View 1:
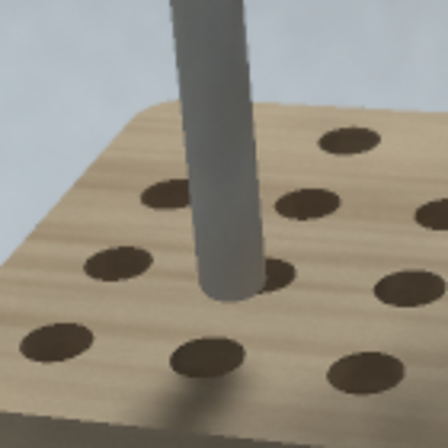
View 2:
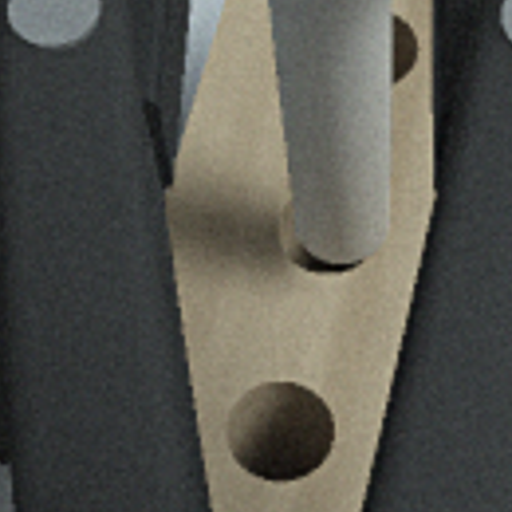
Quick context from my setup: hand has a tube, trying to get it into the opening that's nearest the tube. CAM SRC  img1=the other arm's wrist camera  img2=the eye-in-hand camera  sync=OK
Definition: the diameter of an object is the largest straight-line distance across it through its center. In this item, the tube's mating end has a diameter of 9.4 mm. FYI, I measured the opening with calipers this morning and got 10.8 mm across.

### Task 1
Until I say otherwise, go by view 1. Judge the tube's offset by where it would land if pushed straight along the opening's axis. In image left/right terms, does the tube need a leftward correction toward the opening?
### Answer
Yes

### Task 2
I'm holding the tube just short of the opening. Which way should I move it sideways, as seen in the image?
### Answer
Left.

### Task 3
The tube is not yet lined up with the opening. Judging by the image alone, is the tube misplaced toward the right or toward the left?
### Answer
Toward the right
